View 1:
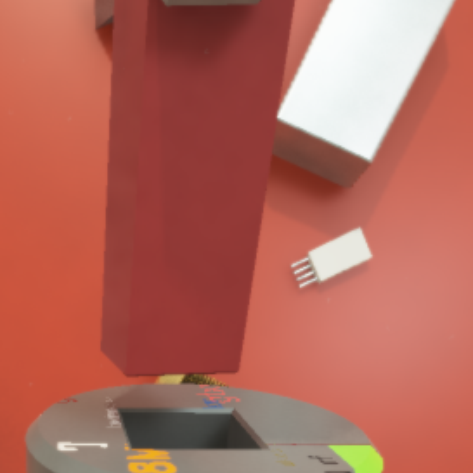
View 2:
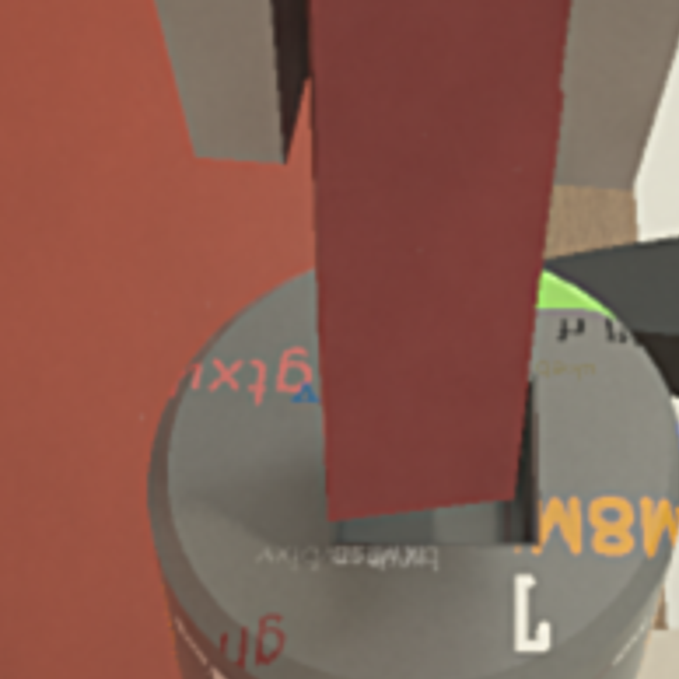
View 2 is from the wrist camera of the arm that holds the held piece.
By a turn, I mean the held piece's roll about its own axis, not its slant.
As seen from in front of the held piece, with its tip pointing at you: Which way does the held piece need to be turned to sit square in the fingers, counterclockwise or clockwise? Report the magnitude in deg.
11.6 degrees counterclockwise

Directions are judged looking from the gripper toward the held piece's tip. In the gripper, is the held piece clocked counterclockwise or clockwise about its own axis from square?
counterclockwise
